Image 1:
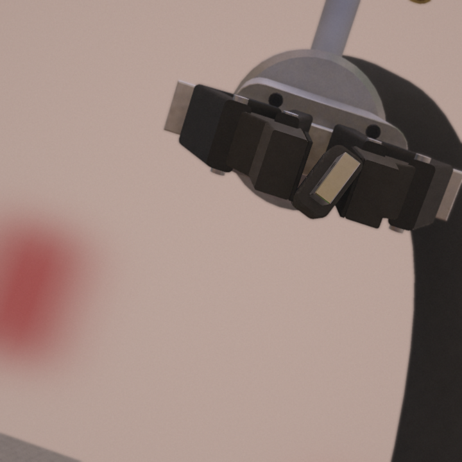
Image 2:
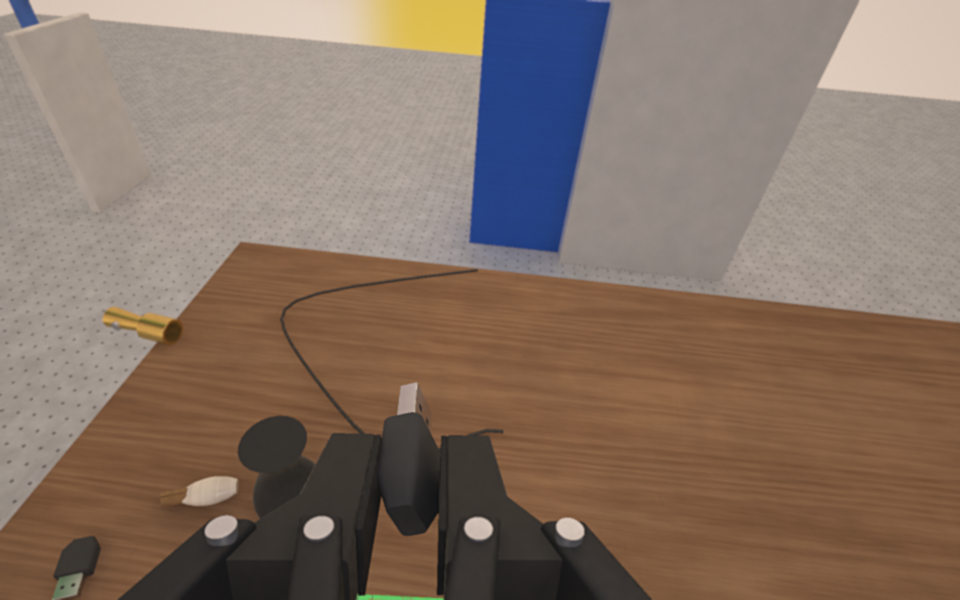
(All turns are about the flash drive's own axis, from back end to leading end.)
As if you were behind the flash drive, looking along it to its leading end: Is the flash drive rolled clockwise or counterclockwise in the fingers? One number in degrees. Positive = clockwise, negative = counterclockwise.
-19.2
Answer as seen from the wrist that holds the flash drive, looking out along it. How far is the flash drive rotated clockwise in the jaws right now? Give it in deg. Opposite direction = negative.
-19.2
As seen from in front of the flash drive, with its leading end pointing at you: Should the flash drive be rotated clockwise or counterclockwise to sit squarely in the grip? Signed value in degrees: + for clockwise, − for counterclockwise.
-19.2
